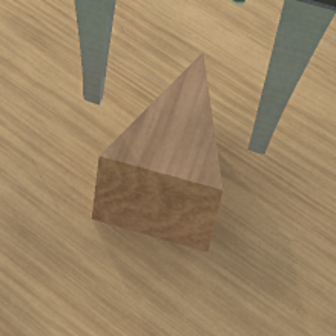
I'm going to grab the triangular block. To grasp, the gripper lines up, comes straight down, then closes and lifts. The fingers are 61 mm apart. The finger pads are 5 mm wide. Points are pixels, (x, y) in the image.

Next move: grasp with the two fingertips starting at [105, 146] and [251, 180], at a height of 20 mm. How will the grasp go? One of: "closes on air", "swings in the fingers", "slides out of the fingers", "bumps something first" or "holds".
holds
